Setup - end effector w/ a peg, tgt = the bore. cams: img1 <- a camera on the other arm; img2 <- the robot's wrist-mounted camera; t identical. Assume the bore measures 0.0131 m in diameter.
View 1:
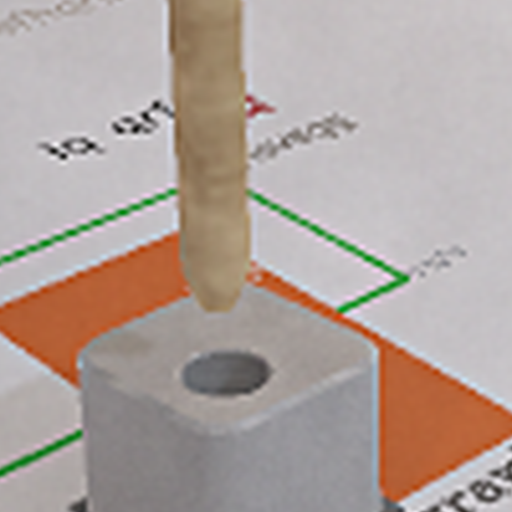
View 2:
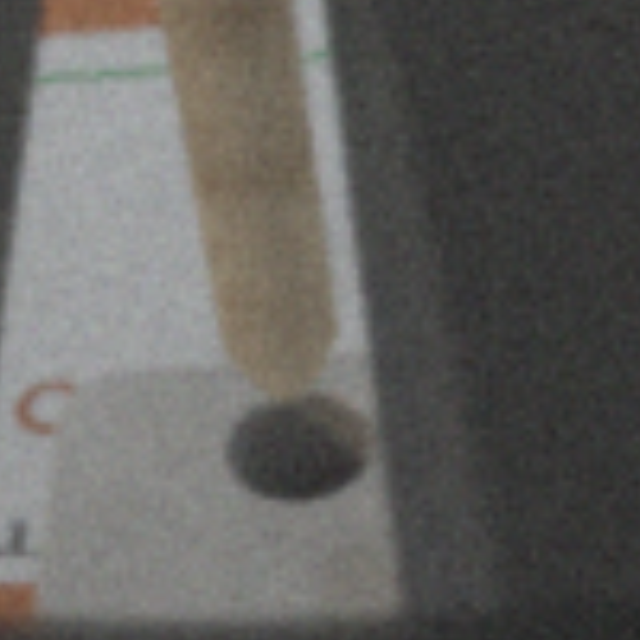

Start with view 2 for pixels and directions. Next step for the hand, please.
It's lined up and straight, so slide it straight in.

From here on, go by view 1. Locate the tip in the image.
[217, 304]

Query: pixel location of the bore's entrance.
[224, 372]

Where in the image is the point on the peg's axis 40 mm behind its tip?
[206, 45]

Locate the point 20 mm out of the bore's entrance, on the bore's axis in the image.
[219, 248]

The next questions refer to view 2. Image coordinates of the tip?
[287, 379]

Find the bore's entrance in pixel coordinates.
[301, 444]

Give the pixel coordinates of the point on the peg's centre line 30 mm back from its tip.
[246, 126]

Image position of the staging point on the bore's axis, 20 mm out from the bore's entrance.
[277, 297]

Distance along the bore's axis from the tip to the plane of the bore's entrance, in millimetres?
10.5 mm

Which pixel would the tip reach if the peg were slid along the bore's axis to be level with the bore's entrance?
[299, 453]

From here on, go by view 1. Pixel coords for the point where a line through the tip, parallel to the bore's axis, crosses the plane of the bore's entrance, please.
[220, 369]

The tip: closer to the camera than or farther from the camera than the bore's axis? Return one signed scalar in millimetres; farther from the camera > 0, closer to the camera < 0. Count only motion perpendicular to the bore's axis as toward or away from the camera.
+0.9
